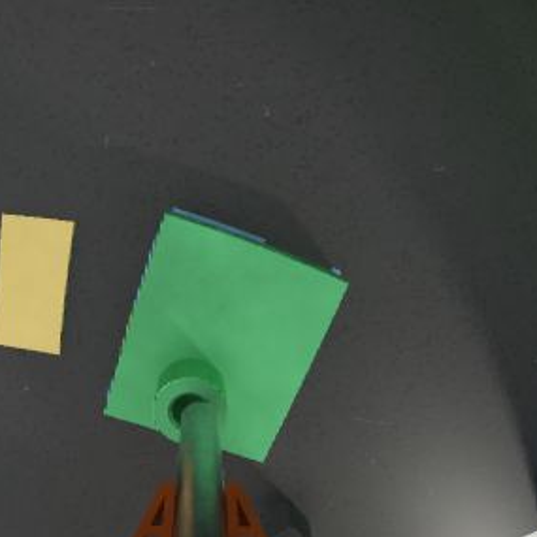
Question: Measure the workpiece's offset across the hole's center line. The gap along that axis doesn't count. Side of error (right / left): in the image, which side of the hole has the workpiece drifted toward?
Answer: Right
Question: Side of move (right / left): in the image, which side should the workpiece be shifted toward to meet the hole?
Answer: Left
